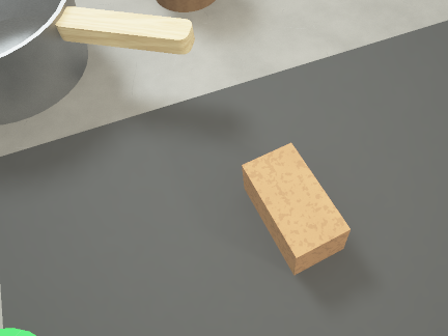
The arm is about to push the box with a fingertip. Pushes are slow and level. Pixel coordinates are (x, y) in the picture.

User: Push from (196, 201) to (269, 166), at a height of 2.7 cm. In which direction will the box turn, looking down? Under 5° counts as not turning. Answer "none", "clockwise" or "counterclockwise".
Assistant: clockwise
